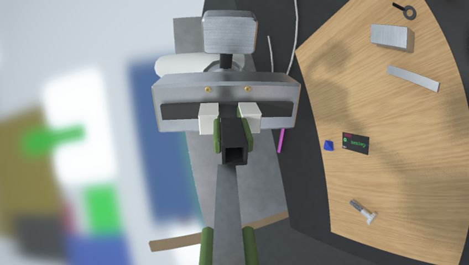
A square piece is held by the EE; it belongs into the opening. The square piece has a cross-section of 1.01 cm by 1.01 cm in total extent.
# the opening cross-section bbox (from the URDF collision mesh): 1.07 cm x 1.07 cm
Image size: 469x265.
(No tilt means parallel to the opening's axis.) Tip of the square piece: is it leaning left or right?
Right.
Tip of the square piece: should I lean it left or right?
Left.
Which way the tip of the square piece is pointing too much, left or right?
It points too much to the right.
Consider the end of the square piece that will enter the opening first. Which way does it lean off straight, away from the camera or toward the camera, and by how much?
Away from the camera, 9°
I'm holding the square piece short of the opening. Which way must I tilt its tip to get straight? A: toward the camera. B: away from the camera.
A
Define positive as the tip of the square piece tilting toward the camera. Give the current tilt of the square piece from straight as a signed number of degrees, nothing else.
-9
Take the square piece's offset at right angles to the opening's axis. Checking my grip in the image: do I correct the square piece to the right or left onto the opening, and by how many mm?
Right, 5.7 mm
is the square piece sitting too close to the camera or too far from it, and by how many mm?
too far from the camera, 7.2 mm
